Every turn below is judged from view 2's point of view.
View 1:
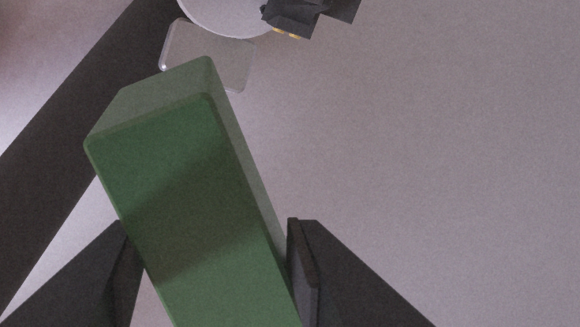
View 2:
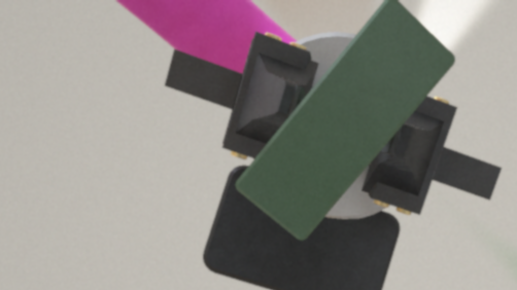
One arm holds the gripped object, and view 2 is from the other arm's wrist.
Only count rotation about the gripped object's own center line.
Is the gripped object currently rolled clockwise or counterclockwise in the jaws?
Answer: clockwise
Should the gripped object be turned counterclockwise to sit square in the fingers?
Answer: yes
